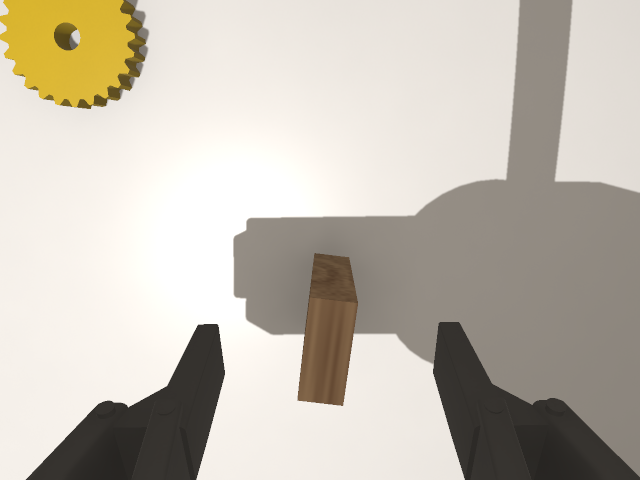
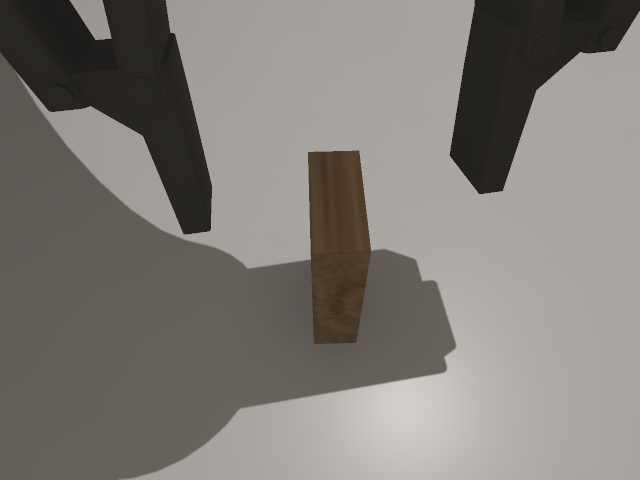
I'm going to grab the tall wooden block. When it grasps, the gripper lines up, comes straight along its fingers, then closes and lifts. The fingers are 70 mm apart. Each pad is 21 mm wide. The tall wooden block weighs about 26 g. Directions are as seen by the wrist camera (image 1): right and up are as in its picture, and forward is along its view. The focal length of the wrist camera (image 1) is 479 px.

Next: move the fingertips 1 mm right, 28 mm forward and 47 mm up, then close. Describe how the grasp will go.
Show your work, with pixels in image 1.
Open fingertips: (240, 211) and (421, 208)
Their height above the table: 39 mm
Way in: clear.
Between the pads: nothing. They close 8 mm to the side of it.
Answer: The fingers miss it, and close on air.
